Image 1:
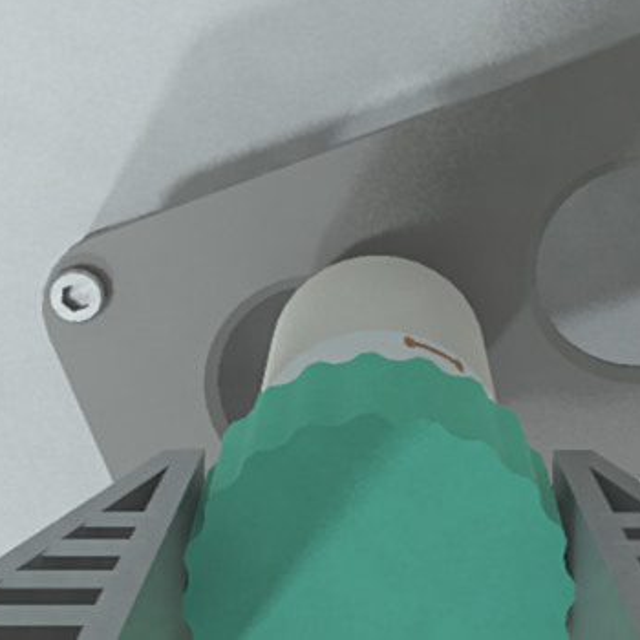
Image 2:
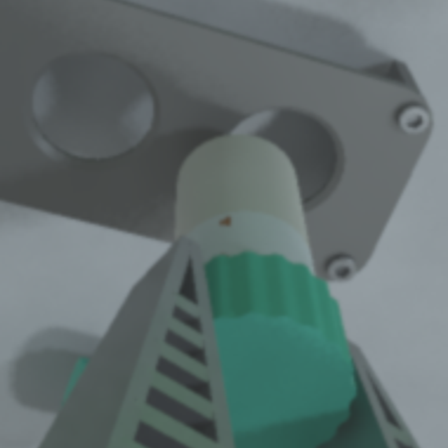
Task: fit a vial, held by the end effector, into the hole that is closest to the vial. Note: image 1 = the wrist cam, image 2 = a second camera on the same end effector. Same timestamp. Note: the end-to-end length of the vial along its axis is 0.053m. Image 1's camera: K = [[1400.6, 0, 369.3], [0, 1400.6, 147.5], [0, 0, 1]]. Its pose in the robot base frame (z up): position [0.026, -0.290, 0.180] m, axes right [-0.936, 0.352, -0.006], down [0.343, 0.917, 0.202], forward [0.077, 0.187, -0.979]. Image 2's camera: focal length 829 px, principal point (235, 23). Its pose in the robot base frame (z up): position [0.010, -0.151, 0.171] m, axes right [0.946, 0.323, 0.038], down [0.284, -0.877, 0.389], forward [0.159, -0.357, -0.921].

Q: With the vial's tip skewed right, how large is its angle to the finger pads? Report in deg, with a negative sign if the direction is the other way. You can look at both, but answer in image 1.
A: 0
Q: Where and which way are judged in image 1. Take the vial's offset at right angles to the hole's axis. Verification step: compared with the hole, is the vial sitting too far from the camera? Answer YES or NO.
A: NO
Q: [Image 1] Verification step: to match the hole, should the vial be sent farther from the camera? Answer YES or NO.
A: YES
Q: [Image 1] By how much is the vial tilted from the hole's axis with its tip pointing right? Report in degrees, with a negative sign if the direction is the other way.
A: 0
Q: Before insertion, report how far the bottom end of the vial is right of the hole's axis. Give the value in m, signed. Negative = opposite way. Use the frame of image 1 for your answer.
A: +0.006
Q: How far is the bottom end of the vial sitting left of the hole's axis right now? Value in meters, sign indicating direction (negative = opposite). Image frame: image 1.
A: -0.006
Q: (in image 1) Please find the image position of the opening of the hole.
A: (320, 386)
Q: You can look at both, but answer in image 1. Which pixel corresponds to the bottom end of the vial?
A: (377, 355)
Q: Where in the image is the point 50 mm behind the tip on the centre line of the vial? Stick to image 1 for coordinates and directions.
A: (377, 577)
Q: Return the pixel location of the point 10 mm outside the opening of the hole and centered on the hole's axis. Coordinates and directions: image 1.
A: (316, 419)
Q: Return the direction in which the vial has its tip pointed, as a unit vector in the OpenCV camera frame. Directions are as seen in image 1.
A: [0.01, -0.20, 0.98]
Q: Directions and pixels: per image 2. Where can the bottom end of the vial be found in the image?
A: (236, 183)
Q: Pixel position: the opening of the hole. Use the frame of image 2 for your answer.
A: (279, 163)
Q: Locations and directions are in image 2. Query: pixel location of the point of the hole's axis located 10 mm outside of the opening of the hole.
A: (283, 191)
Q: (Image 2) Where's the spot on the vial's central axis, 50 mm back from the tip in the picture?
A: (250, 377)
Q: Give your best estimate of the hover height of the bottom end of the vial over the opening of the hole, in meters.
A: 0.006 m
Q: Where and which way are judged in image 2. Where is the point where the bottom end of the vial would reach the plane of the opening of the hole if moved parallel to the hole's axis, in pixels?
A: (235, 166)
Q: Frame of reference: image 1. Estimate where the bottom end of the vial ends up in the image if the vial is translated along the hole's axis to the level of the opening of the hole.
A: (377, 336)
